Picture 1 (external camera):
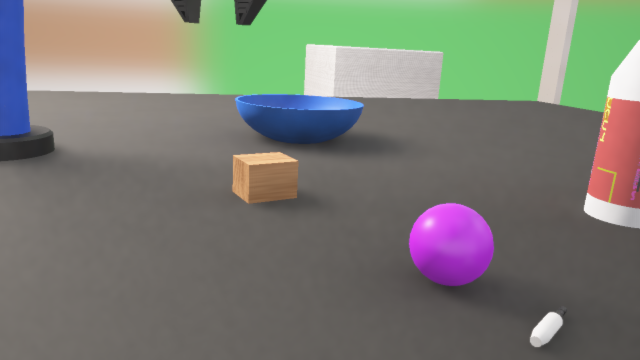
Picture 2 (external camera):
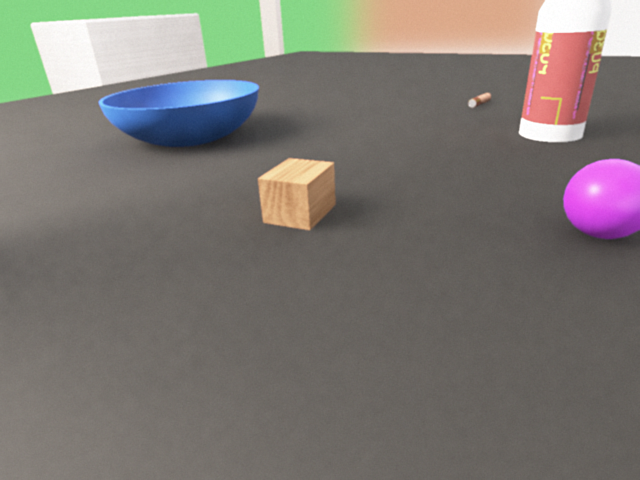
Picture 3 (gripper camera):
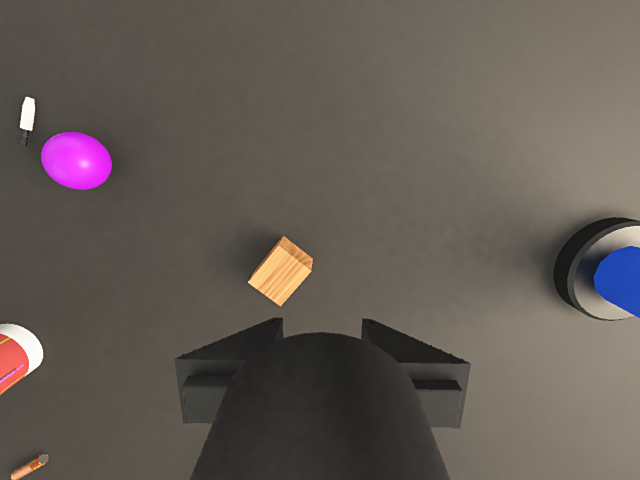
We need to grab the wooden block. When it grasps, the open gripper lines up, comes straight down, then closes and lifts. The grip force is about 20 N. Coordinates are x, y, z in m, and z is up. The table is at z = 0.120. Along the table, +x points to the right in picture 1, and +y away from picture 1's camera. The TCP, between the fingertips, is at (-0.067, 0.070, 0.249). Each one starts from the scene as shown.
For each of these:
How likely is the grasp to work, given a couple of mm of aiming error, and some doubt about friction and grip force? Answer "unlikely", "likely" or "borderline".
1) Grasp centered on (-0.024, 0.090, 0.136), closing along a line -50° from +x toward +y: unlikely
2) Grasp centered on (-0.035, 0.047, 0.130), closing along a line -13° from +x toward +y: unlikely
